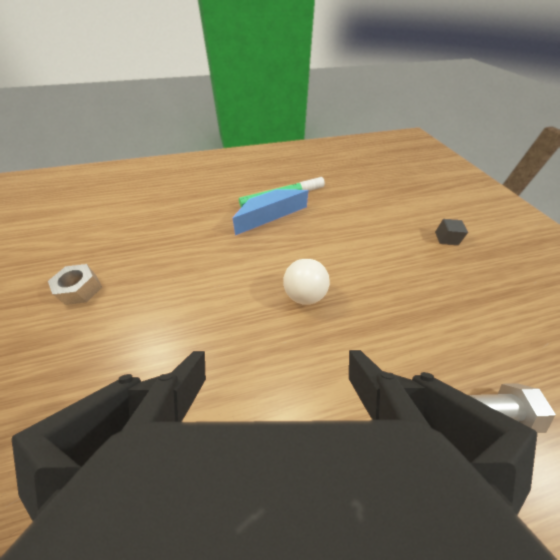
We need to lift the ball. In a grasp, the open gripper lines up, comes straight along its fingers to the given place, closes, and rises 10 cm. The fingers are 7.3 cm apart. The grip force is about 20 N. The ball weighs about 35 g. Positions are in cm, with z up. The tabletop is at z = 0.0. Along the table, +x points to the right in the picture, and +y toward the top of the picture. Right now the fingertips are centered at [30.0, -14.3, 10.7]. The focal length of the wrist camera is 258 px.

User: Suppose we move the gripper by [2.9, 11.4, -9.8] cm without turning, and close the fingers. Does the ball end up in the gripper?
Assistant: Yes.

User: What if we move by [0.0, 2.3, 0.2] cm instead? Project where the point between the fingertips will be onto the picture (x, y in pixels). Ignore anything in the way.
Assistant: [277, 323]

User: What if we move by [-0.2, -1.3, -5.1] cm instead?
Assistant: [273, 414]
